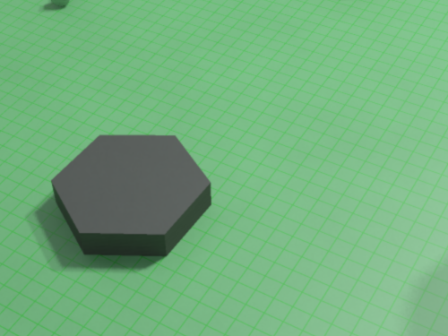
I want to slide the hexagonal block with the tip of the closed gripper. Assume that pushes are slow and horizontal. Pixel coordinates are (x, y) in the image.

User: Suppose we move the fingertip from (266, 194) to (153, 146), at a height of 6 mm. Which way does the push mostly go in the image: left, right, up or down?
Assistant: left

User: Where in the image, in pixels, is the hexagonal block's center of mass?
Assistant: (131, 192)

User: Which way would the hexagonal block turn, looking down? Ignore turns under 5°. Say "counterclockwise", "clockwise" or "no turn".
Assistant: counterclockwise
